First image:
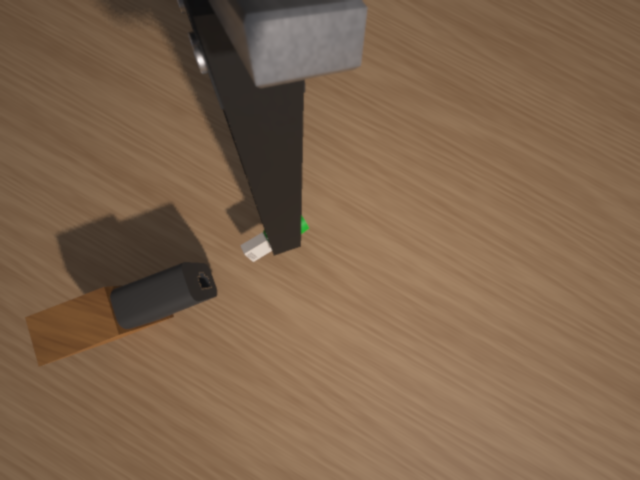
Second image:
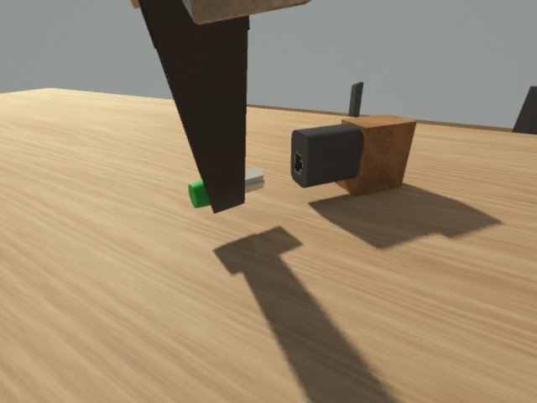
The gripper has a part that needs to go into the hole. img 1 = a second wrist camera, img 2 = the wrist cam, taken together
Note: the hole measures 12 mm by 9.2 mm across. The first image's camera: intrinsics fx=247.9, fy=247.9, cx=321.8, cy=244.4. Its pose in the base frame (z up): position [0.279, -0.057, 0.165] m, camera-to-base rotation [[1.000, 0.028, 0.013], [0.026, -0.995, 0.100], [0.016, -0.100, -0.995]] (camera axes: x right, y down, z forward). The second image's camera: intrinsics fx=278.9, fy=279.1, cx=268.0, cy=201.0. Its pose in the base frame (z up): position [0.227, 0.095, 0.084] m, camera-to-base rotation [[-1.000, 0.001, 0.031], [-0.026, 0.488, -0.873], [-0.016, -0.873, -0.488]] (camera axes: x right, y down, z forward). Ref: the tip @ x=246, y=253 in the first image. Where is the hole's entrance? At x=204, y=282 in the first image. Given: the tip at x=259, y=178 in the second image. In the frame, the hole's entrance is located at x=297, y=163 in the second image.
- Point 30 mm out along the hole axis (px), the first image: x=254, y=263
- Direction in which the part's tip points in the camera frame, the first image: [-0.85, 0.52, -0.07]
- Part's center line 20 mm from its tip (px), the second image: x=227, y=186
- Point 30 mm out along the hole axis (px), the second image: x=251, y=171
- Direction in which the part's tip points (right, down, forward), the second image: [0.85, -0.27, 0.45]
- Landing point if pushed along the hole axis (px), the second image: x=302, y=170
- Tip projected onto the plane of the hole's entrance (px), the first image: x=202, y=271

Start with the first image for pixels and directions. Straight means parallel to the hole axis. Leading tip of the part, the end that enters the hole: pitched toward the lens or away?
Toward the lens

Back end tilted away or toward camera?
away

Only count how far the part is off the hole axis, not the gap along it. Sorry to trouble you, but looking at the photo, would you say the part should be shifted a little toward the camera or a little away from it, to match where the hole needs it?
toward

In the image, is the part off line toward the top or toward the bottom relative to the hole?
Toward the top

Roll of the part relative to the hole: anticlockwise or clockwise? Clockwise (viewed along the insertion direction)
Clockwise

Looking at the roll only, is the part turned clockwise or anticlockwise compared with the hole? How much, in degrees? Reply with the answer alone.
24° clockwise

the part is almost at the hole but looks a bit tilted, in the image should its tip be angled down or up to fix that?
its tip should be angled up.

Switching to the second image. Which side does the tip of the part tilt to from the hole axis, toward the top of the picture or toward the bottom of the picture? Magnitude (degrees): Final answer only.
4° up

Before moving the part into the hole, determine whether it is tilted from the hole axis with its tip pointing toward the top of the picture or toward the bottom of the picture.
Up
